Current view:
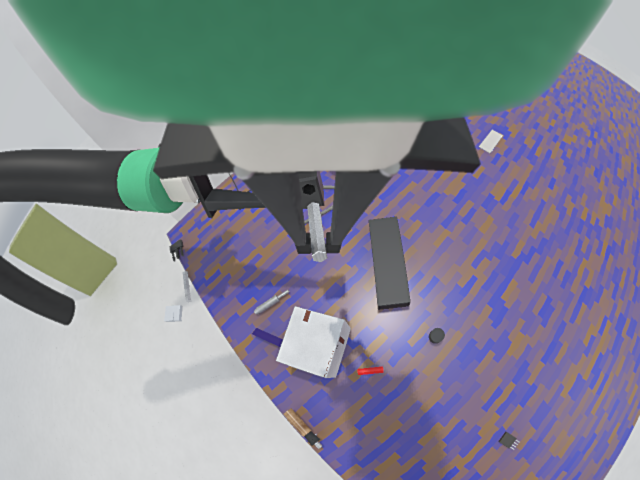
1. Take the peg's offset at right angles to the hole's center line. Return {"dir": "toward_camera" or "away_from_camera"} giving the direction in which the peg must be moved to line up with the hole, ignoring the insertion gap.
{"dir": "toward_camera"}

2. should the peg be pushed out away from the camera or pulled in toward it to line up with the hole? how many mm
pulled in toward the camera, 5.9 mm

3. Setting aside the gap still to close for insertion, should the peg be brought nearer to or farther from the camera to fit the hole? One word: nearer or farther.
nearer

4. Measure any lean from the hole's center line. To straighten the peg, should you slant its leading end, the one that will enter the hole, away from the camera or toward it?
toward

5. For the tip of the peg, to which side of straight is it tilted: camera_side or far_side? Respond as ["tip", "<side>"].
["tip", "far_side"]

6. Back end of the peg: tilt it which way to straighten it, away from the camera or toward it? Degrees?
Away from the camera, 6°

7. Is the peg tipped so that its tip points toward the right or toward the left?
Its tip points toward the left.

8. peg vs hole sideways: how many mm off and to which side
3.8 mm, right
